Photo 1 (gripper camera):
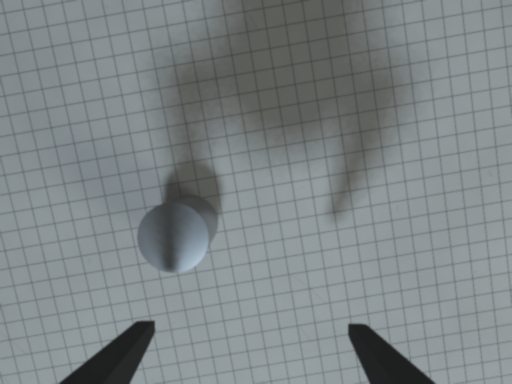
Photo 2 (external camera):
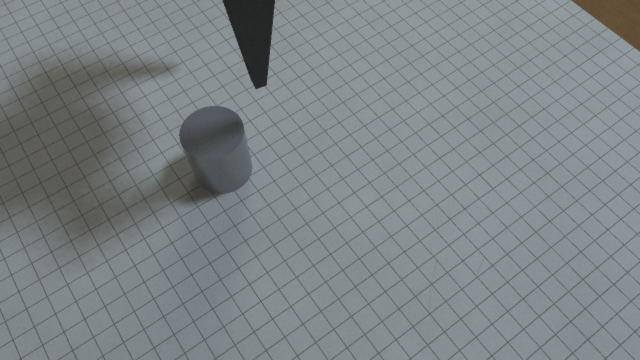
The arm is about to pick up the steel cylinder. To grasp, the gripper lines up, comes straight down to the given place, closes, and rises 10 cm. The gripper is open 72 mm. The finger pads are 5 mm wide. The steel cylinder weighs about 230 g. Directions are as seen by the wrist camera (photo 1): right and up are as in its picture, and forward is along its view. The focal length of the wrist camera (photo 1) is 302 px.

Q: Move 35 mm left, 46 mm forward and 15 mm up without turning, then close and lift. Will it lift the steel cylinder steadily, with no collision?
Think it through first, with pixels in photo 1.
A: Open fingertips: (117, 259) and (254, 261)
Their height above the table: 15 mm
Way in: clear.
The fingers overlap it by 21 mm from their tips.
They meet a corner or a slope.
That's too steep for friction to hold.
Answer: No

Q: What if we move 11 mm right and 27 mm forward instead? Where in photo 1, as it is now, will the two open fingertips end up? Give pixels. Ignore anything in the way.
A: (198, 300) and (352, 302)

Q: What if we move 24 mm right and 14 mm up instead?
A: (220, 289) and (413, 291)

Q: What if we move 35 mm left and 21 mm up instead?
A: (61, 268) and (254, 271)

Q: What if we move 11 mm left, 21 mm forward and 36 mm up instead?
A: (145, 222) and (308, 225)

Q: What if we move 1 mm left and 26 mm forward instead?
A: (171, 301) and (328, 303)

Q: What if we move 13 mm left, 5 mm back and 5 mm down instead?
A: (115, 347) and (316, 349)

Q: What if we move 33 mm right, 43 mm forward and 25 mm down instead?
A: (247, 336) and (387, 338)
